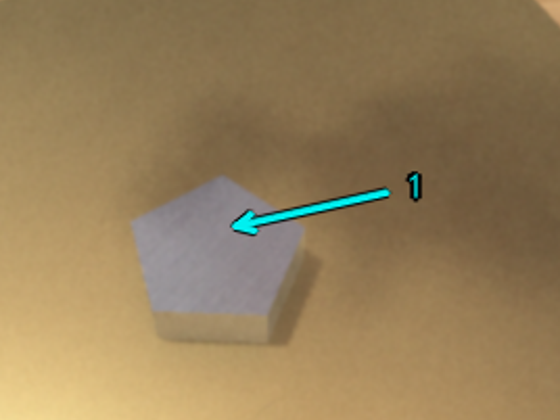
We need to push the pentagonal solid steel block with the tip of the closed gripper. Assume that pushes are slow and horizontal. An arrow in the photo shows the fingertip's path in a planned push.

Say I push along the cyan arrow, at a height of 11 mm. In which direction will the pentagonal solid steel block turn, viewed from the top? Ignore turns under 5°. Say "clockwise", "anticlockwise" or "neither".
anticlockwise
